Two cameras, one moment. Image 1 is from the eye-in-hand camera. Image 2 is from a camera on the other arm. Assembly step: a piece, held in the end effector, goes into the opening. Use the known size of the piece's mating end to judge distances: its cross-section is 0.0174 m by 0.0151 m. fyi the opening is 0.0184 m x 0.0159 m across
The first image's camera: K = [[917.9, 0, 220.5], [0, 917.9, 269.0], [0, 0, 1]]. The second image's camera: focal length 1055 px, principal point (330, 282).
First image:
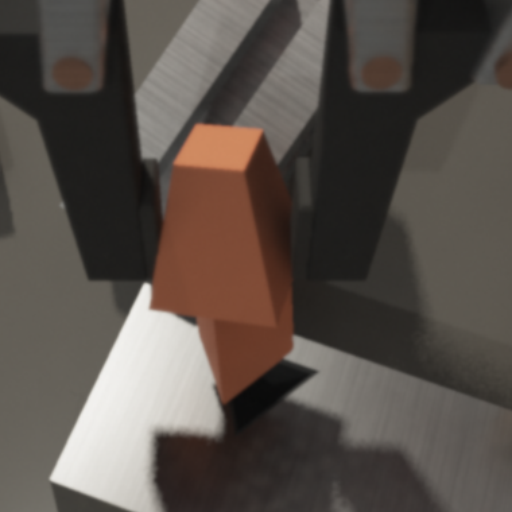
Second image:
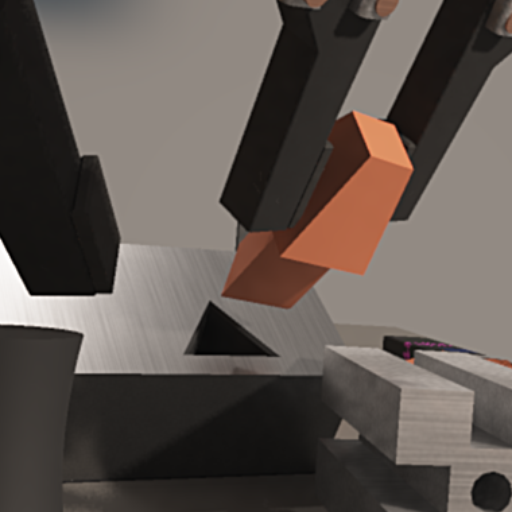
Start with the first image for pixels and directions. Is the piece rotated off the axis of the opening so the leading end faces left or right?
right
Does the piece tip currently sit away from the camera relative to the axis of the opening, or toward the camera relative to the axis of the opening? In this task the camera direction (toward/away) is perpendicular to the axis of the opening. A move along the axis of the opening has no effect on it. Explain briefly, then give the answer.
The first image: leading end at (238, 364), opening at (256, 379)
The second image: leading end at (248, 284), opening at (224, 336)
Let g be the gap along the axis, d the offset away from the first image's camera, and s the offset to the right in the first image
s ≈ -3.8 mm
In the first image it looks 1.8 mm out along the axis: 0.45 g + 0.89 d + 0.02 s = 1.8
In the second image it looks 11.6 mm out along the axis: 0.81 g - 0.48 d - 0.34 s = 11.6
Solving: g = 10.8 mm, d = -3.3 mm
=> toward
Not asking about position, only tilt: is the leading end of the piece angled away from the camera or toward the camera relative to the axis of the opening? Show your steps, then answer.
If it were straight, the piece would be seen about 28° from end-on
It's seen about 45° from end-on
Its back end leans 45 - 28 = 17° away from the camera, so its leading end points toward the camera
=> toward
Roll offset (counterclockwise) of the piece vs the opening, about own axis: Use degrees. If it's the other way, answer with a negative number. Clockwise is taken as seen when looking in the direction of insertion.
4
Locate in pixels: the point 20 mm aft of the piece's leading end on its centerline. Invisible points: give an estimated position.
(230, 275)
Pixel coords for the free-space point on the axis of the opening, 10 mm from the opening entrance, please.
(262, 354)
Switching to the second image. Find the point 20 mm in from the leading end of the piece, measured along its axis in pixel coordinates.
(305, 222)
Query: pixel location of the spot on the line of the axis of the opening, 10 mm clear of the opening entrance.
(237, 297)
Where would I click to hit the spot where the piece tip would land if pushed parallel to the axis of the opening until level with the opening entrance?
(234, 325)
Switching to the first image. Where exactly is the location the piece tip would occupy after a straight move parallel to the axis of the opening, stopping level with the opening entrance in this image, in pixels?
(233, 391)
